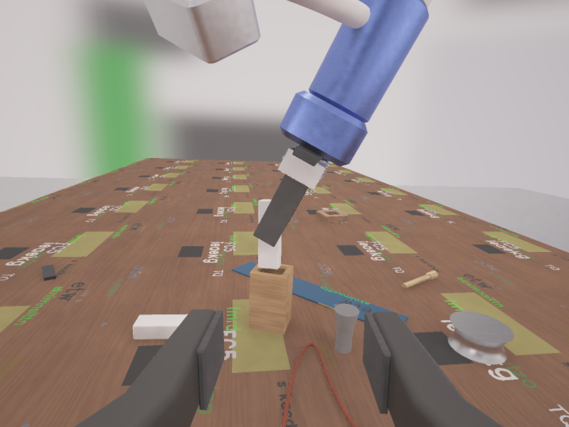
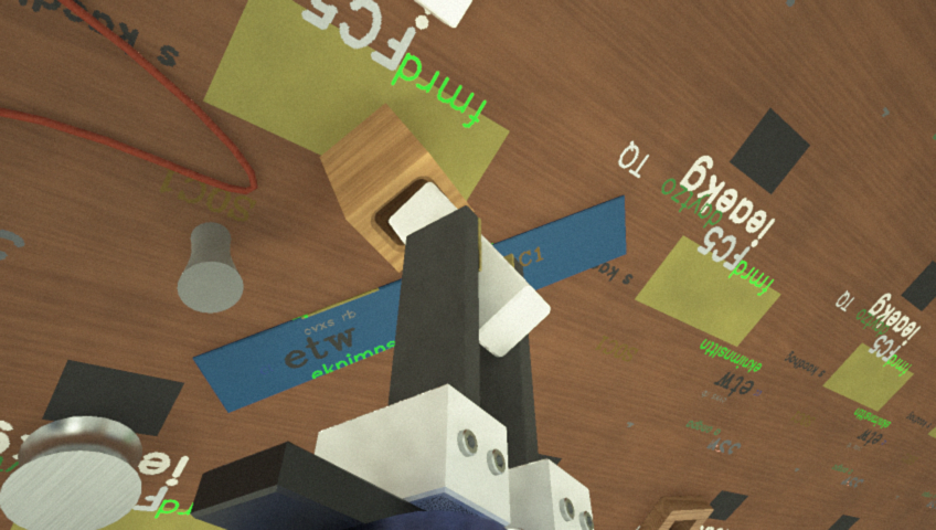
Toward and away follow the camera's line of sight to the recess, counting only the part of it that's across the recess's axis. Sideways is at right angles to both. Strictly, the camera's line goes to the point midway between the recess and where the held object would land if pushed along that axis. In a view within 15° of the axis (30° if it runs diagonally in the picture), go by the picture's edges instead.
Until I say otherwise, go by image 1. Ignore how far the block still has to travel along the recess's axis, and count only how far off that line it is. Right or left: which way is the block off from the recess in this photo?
It's off to the left.

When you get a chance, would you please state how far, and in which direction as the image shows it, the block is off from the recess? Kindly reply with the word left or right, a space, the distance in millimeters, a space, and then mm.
left 2 mm

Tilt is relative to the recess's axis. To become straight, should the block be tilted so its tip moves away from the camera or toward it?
It should be tilted so its tip moves away from the camera.

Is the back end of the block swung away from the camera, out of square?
Yes
